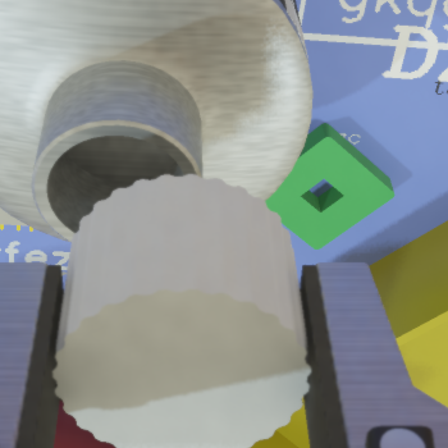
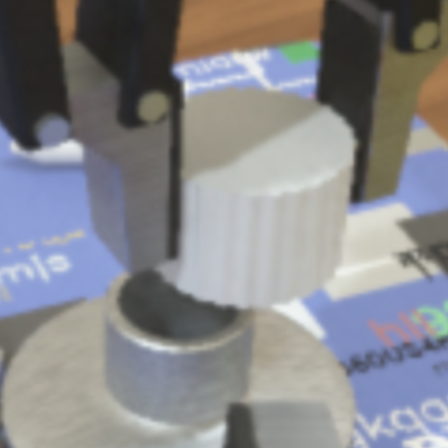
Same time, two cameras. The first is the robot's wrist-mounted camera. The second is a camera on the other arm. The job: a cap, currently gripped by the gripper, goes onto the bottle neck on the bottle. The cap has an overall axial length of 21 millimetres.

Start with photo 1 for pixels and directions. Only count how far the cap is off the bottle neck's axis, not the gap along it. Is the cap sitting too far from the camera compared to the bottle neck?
Yes

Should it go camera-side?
Yes.
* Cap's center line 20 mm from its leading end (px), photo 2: (250, 145)
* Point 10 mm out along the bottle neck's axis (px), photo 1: (113, 237)
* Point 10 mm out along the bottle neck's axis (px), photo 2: (180, 252)
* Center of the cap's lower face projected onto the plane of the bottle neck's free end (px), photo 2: (240, 297)

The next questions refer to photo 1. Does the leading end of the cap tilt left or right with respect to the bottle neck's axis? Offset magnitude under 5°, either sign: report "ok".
ok
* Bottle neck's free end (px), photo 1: (117, 193)
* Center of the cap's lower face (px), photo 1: (181, 262)
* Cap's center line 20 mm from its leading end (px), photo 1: (181, 372)
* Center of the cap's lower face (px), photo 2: (244, 247)
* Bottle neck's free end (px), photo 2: (179, 299)
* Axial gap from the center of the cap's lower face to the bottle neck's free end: 10.7 mm
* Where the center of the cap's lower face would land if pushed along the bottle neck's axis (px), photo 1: (181, 214)

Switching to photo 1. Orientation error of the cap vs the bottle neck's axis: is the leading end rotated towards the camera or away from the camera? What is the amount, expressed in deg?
0°

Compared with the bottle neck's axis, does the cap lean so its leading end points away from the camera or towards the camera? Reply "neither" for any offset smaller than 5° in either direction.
neither

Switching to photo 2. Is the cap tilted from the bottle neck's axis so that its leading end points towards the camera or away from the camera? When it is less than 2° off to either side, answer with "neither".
neither
